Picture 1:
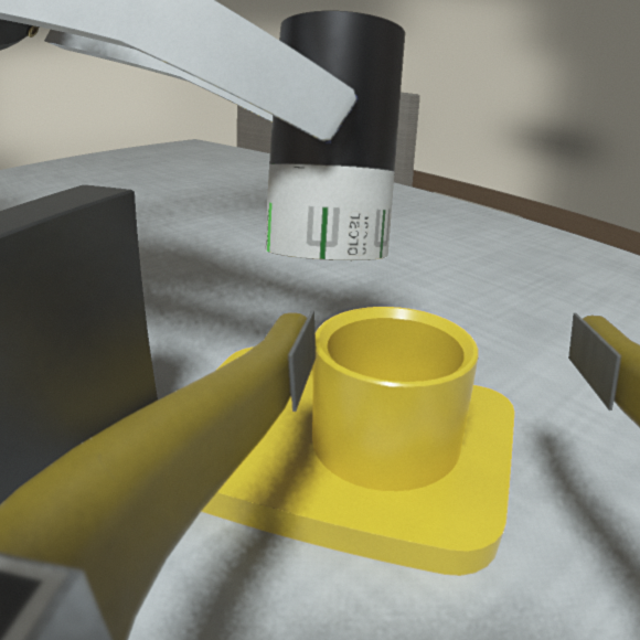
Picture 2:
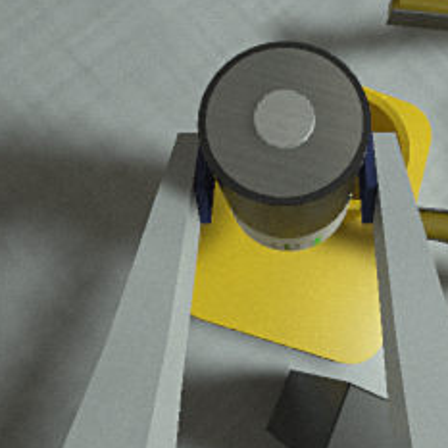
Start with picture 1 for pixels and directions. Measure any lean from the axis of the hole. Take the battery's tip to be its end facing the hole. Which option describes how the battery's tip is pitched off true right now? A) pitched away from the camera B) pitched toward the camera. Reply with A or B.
B
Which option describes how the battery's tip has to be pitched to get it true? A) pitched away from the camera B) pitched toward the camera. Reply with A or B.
A
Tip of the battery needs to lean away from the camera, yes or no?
Yes
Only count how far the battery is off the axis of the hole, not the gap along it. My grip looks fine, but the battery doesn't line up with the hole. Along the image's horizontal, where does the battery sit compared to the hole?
To the left of it.
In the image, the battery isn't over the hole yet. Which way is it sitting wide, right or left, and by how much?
Left, 19.3 mm
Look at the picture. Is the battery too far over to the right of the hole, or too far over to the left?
left
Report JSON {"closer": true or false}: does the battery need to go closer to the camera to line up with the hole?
{"closer": true}
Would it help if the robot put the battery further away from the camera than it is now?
No
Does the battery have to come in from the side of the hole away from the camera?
Yes
